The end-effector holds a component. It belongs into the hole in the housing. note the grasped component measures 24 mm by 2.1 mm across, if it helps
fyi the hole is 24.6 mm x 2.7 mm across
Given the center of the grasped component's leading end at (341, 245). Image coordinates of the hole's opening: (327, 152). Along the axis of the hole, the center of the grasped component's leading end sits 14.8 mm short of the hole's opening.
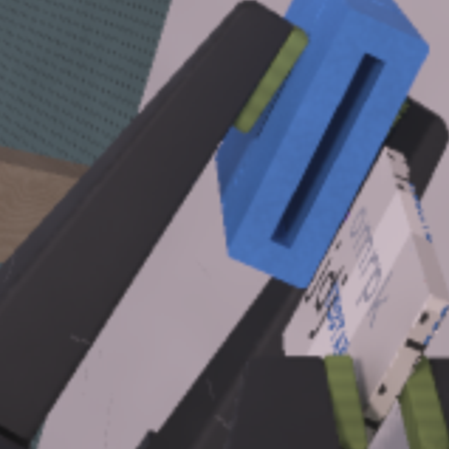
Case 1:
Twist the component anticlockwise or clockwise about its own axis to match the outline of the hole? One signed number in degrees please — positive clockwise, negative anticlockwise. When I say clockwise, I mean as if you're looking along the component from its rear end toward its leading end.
0

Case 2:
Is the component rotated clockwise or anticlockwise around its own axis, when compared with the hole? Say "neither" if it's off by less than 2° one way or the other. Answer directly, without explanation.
neither

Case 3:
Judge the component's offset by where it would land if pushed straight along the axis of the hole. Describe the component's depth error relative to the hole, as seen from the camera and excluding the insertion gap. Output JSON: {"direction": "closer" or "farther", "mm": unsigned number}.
{"direction": "farther", "mm": 5.3}

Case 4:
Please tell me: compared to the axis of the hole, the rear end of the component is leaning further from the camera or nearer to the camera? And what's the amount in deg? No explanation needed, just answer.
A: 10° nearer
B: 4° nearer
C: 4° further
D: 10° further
C

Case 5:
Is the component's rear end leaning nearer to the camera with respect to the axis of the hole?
No

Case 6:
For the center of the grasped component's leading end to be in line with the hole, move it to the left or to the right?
Right

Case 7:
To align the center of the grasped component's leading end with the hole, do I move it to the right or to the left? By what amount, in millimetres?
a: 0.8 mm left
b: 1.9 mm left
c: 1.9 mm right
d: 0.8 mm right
c

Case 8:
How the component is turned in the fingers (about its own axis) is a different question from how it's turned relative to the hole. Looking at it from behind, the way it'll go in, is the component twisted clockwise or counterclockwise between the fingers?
clockwise

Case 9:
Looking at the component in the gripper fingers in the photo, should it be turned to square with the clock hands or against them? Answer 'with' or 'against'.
against

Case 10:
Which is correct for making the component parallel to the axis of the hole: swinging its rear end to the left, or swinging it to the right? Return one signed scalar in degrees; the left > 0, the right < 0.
-3

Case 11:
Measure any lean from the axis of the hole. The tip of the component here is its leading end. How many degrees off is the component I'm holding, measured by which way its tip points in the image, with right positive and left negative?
3°
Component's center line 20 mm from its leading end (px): (360, 342)
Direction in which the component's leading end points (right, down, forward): [0.01, -0.32, 0.95]
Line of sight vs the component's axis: 27°
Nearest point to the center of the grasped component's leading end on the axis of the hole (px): (343, 195)
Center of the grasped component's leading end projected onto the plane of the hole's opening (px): (325, 199)
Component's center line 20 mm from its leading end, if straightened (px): (368, 324)
